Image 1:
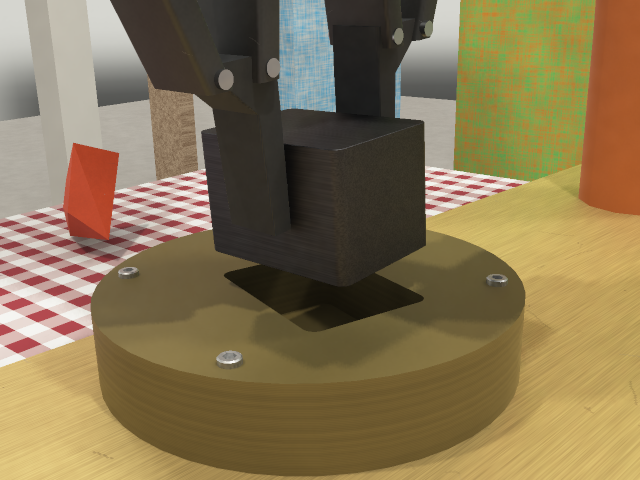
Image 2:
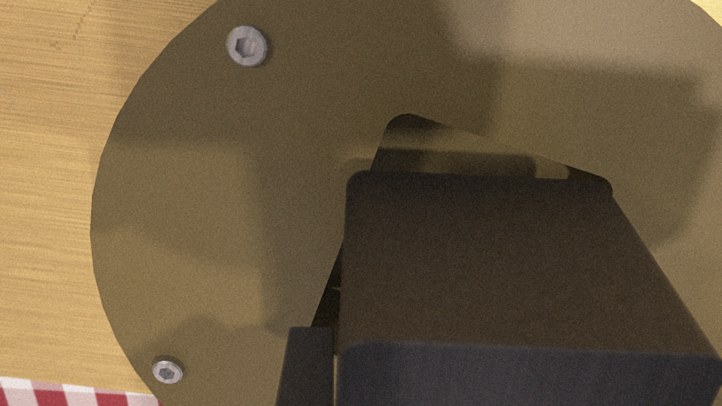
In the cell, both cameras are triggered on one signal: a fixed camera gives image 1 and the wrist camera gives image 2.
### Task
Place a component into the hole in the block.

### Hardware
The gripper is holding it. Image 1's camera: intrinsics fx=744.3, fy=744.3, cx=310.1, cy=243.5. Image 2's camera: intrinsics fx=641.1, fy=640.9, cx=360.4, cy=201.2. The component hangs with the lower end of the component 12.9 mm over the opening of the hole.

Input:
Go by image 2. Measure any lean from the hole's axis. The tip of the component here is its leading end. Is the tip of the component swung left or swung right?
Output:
It's swung left.
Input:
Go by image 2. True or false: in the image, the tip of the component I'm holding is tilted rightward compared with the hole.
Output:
False
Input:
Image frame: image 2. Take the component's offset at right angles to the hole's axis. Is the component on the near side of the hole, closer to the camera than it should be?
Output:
Yes
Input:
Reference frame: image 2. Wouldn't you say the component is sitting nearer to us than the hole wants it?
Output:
Yes
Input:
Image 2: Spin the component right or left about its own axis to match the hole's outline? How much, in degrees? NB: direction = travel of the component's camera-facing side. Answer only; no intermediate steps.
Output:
Right, 15°
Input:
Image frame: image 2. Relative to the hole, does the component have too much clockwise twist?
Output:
No.
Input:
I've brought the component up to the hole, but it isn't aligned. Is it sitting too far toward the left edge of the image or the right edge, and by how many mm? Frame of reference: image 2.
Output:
The right edge, 0.9 mm
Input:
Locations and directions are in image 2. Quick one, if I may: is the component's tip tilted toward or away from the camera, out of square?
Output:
Toward
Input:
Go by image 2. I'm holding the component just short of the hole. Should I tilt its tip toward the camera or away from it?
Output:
Away from the camera.
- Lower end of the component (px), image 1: (318, 246)
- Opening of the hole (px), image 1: (319, 285)
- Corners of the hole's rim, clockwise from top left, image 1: (219, 273), (325, 249), (429, 299), (310, 334)
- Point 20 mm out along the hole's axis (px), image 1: (317, 223)
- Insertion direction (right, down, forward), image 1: [0.02, 0.95, 0.32]
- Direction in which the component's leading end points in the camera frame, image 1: [0.07, 0.94, 0.34]
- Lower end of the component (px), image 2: (457, 313)
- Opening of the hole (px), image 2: (447, 272)
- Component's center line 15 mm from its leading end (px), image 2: (470, 380)
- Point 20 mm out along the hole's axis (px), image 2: (455, 346)
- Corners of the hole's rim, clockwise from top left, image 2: (393, 107), (621, 183), (489, 399), (302, 346)
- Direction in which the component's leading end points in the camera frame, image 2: [0.01, -0.51, 0.86]
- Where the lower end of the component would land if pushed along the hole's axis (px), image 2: (452, 268)
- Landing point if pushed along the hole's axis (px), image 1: (319, 287)
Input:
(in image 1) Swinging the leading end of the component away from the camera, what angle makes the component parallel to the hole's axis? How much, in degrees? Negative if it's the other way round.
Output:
-1
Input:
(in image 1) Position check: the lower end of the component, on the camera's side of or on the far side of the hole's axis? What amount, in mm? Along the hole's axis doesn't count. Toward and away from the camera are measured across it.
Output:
Camera's side, 1.1 mm
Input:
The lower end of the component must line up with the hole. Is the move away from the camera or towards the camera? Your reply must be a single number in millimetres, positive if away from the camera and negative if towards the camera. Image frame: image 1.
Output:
1.1
